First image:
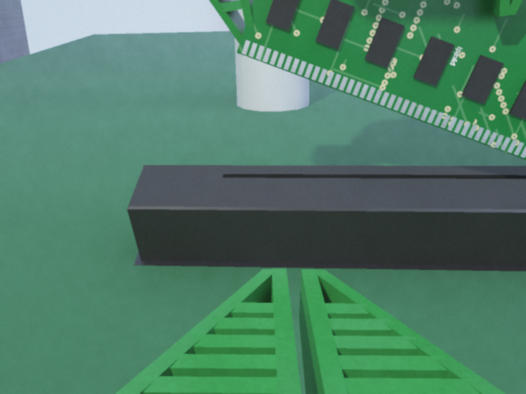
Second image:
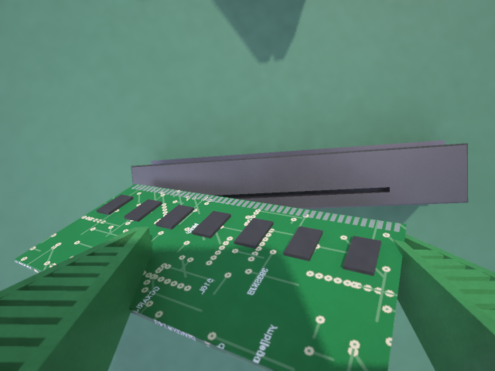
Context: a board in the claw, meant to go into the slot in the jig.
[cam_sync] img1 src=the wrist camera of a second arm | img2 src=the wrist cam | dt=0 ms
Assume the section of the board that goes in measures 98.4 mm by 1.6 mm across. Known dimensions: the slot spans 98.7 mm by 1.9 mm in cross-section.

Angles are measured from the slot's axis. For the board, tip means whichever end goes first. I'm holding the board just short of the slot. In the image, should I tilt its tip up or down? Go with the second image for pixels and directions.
Down

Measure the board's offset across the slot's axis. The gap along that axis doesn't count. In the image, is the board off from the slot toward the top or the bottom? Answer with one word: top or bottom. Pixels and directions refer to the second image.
top

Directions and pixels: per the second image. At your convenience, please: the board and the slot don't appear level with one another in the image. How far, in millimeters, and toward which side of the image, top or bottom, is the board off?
Toward the top, 1 mm

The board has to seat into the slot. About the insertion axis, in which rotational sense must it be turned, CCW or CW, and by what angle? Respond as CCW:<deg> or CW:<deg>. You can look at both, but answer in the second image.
CCW:4

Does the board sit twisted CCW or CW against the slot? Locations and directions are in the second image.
It sits twisted 4° CW.

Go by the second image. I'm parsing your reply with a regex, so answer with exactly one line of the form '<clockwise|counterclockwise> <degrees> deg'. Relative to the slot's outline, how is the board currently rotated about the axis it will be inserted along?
clockwise 4 deg

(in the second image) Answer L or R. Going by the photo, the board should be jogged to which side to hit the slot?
R

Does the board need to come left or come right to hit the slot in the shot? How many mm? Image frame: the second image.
Right, 3 mm

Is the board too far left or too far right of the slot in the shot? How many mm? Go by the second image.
Left, 3 mm

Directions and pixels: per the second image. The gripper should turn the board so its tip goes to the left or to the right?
So the tip goes to the left.
